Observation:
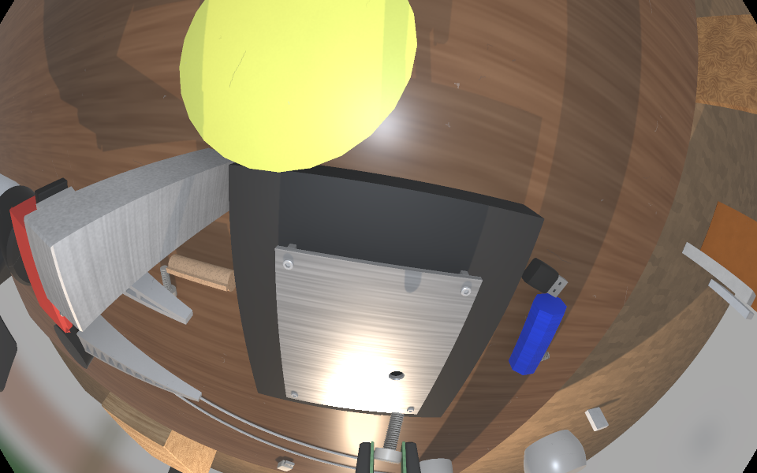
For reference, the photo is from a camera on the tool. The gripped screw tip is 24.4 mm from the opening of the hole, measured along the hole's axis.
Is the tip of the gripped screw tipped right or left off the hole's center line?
Right
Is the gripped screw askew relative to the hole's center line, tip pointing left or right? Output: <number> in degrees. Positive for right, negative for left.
13
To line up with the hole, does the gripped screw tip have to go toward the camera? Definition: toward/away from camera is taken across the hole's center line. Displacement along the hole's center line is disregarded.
No
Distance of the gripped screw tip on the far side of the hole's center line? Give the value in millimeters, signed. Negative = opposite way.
-3.9
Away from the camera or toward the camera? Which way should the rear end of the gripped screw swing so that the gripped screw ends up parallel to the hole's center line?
Toward
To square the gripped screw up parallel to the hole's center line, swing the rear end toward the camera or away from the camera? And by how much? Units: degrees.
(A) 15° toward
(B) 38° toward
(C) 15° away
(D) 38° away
A
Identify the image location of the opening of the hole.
(396, 375)
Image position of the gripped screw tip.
(397, 413)
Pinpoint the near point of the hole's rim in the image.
(396, 372)
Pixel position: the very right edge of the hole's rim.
(403, 375)
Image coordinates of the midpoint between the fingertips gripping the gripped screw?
(387, 446)
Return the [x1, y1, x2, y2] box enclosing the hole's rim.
[389, 372, 403, 379]
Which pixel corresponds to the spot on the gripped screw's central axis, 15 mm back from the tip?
(390, 445)
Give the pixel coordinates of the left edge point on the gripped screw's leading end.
(391, 412)
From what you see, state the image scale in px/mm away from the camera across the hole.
1.1
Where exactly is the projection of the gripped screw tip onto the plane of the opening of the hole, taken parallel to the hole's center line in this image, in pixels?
(396, 371)
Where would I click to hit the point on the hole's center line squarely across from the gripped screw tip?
(398, 417)
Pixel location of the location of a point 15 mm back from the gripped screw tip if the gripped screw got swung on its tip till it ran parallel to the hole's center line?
(398, 443)
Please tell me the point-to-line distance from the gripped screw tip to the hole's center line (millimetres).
3.9
